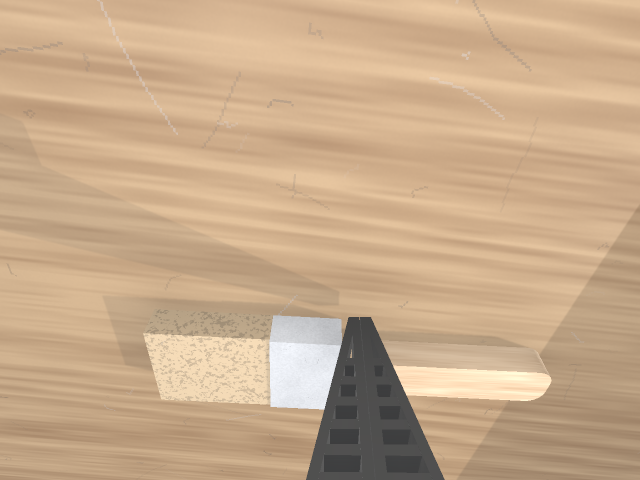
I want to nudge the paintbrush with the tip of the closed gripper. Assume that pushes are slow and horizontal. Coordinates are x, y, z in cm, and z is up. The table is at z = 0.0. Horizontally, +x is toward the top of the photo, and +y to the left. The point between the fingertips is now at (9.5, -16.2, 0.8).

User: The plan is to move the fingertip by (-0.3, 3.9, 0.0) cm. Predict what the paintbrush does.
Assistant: It slides along with almost no turn.
